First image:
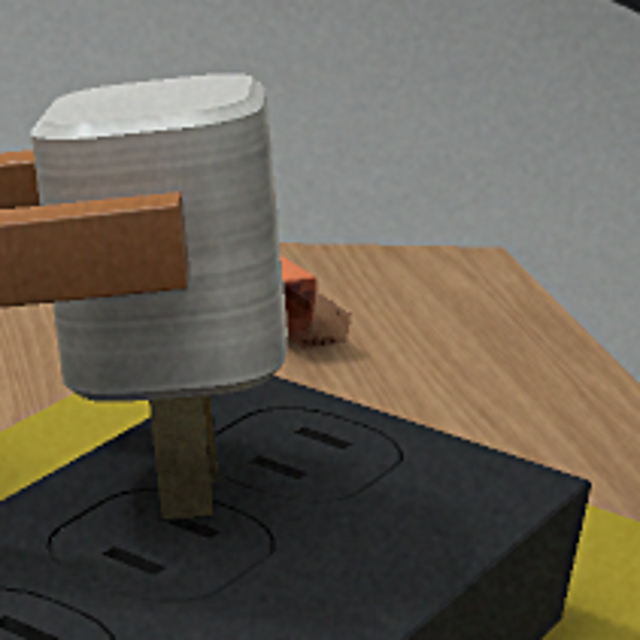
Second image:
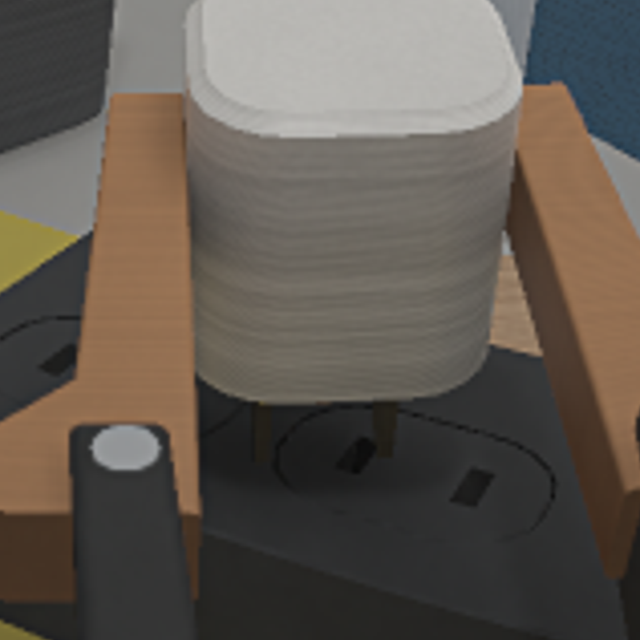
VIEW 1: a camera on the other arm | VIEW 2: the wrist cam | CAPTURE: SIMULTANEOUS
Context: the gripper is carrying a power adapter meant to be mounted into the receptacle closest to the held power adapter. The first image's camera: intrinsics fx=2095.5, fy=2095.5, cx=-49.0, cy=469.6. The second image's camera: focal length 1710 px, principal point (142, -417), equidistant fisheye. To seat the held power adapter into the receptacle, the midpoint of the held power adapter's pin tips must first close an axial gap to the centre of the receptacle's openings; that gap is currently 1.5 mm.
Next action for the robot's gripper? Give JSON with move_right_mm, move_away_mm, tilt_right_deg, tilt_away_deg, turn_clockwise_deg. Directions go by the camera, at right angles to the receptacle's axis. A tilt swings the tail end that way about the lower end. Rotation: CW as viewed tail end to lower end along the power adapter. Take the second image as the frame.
{"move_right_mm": 10.2, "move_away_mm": -0.6, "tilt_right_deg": 3, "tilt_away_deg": 14, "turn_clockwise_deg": 28}
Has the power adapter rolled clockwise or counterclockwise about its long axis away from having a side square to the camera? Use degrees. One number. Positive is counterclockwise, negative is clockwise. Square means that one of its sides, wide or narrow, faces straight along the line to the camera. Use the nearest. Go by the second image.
8
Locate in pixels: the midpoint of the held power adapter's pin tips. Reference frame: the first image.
(191, 499)
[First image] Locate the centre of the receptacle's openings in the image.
(162, 542)
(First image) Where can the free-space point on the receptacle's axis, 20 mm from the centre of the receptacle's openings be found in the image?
(180, 394)
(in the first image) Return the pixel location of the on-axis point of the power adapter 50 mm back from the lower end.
(149, 106)
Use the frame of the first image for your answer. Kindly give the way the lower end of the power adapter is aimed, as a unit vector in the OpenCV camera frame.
[0.14, 0.94, 0.31]
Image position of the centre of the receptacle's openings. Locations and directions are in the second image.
(415, 471)
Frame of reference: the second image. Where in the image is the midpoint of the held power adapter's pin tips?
(320, 442)
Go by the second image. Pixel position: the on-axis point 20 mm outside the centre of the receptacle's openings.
(447, 307)
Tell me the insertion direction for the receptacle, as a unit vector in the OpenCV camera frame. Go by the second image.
[-0.10, 0.99, 0.06]
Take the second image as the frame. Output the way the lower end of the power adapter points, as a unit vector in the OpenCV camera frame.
[0.00, 0.96, 0.28]
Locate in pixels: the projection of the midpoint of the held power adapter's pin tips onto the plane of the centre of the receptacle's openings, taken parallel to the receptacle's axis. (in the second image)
(318, 453)
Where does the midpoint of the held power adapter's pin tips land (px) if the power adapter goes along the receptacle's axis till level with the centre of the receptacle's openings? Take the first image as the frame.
(190, 510)
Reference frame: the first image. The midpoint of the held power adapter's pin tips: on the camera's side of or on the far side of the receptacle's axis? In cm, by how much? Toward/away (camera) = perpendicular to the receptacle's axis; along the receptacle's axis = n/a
Far side, 0.98 cm
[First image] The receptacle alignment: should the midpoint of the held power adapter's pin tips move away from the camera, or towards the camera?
Towards
